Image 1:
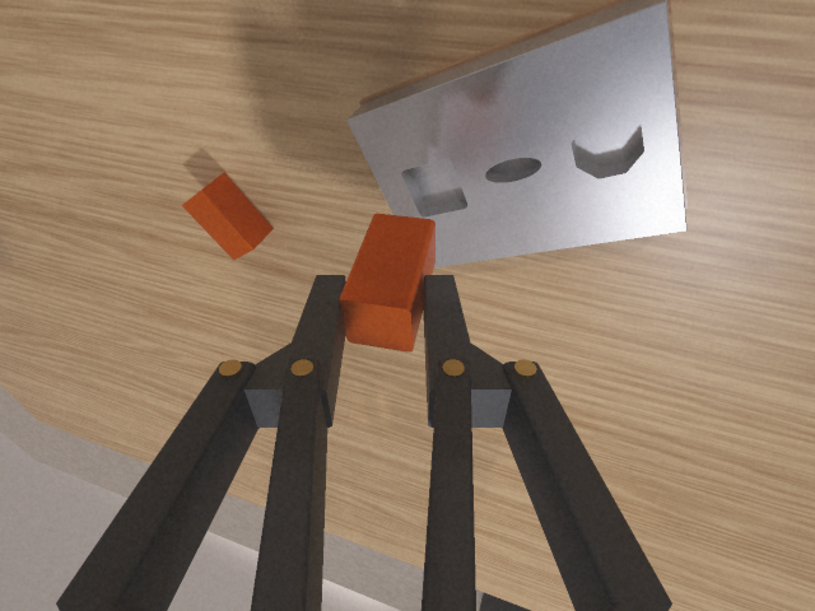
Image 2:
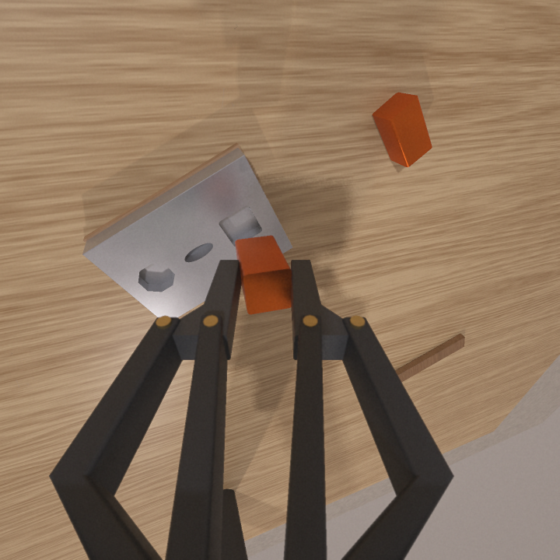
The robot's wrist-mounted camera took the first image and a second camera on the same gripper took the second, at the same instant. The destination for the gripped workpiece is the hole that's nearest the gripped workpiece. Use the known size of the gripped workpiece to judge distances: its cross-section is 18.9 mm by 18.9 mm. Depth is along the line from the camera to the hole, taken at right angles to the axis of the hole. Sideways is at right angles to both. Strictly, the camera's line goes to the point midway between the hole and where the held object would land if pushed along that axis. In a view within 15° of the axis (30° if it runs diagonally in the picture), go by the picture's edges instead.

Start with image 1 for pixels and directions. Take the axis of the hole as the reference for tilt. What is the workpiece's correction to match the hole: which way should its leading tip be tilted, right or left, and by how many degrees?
Right, 9 degrees
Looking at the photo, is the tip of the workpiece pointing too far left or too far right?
It's pointing too far left.
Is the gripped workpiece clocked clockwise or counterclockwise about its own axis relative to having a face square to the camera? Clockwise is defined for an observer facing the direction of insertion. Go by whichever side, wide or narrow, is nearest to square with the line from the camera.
Counterclockwise
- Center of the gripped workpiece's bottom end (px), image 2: (256, 255)
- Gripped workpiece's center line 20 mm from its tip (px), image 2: (263, 275)
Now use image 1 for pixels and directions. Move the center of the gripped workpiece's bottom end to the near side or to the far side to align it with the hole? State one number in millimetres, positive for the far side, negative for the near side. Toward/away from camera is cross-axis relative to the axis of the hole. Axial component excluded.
0.1
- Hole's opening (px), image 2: (241, 226)
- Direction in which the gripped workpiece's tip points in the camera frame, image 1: [0.22, -0.76, 0.61]
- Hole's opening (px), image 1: (434, 189)
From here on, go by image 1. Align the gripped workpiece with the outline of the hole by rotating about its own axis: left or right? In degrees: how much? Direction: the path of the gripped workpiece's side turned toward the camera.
24° left
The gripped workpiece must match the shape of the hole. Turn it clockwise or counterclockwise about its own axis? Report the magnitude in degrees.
24° counterclockwise
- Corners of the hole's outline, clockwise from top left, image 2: (217, 222), (247, 204), (263, 230), (235, 247)
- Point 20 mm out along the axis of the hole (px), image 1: (416, 220)
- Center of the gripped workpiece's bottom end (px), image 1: (405, 240)
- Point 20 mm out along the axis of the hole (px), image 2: (250, 243)
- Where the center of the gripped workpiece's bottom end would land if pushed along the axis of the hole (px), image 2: (241, 226)
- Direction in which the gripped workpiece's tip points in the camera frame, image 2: [-0.22, -0.50, 0.84]
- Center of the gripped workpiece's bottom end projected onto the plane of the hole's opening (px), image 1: (435, 189)
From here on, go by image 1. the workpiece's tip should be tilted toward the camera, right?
no
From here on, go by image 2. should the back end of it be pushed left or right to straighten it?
right
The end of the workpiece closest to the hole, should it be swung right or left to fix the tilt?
It should be swung left.
